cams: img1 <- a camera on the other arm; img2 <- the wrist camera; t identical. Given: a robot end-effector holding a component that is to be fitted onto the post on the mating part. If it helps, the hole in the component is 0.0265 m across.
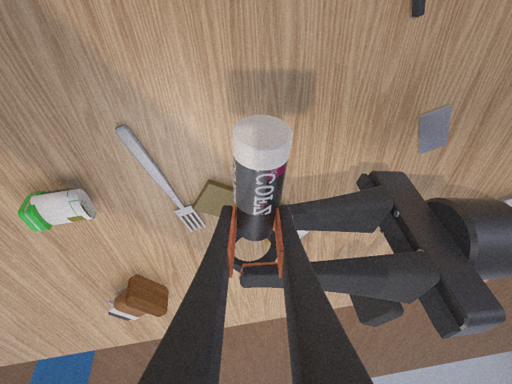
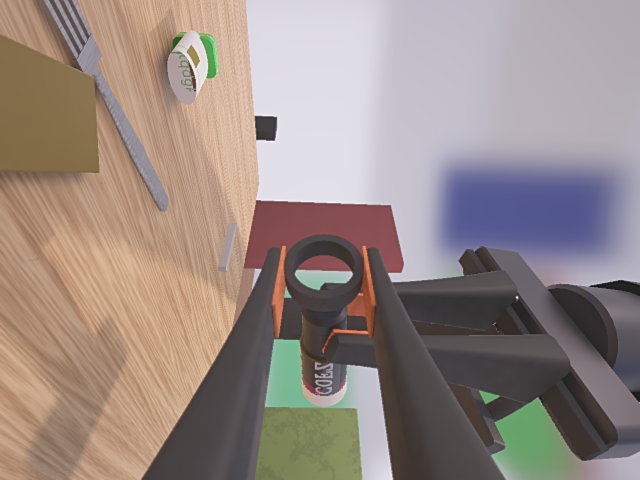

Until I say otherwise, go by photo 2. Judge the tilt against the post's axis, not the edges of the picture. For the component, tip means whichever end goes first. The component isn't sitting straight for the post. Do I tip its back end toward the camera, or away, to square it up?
Away
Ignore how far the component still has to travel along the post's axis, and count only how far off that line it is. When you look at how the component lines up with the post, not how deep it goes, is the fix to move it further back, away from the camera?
No
